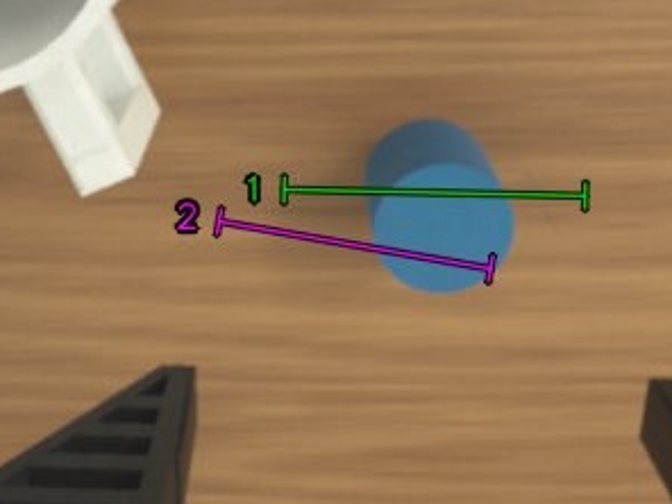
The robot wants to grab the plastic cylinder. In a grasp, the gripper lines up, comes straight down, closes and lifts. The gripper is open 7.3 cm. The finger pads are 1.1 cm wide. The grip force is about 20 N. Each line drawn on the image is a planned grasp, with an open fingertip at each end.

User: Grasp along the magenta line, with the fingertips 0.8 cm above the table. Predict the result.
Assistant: A finger catches its edge, and pushes it aside.
